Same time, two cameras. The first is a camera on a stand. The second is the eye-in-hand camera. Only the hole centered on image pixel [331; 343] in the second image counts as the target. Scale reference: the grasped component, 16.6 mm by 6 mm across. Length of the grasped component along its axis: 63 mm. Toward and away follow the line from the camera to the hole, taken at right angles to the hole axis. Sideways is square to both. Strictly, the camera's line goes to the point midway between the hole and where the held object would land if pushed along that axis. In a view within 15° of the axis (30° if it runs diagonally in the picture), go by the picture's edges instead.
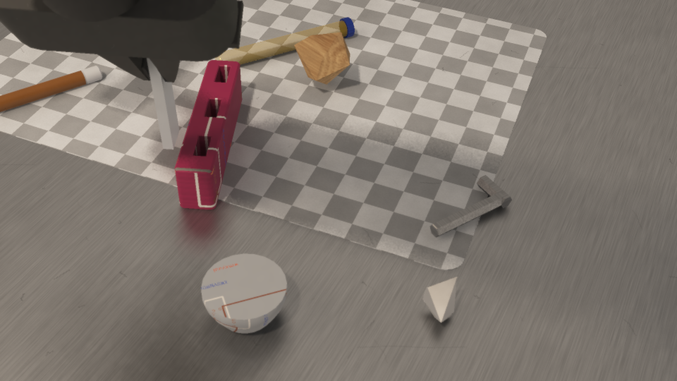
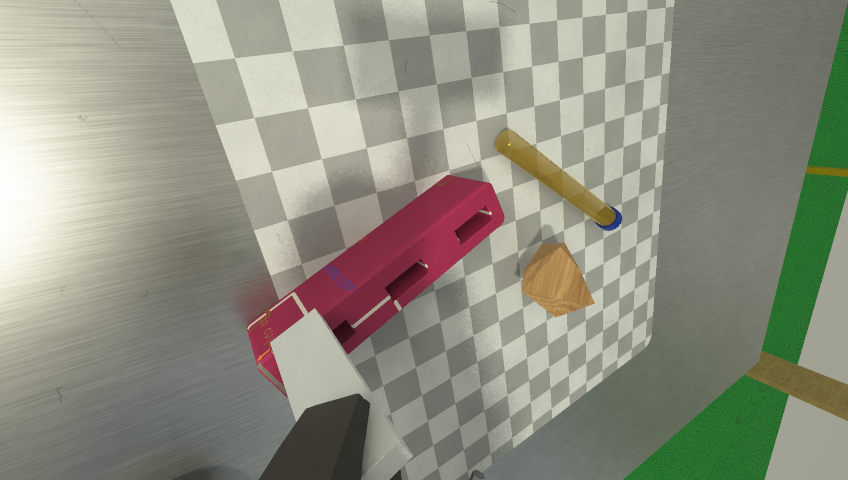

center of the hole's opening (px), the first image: [202, 145]
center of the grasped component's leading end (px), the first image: [171, 139]
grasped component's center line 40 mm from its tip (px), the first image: [161, 83]
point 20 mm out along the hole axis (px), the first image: [199, 118]
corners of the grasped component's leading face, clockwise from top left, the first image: [169, 130], [179, 130], [173, 149], [163, 149]
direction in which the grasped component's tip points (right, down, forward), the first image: [-0.02, 0.72, 0.70]
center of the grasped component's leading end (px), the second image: [298, 330]
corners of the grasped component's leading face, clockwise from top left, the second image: [269, 342], [314, 307], [324, 320], [281, 354]
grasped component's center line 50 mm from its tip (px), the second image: [348, 434]
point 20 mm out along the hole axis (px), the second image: [350, 373]
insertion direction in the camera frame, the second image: [-0.52, -0.24, 0.82]
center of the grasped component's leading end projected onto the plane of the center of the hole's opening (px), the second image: [293, 322]
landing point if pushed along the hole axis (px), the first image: [172, 148]
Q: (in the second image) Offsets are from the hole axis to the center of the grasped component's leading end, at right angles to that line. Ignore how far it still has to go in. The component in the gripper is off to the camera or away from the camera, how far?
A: To the camera, 15.6 mm.
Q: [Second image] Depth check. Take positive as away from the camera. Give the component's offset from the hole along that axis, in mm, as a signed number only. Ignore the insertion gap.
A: -15.6
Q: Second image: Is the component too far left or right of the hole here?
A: left
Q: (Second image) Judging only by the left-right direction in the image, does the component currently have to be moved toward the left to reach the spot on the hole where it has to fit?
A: No
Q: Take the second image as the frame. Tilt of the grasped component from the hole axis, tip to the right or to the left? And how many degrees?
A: right, 1°
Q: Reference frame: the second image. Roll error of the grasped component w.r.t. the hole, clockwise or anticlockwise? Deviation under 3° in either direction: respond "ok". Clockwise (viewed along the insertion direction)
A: ok
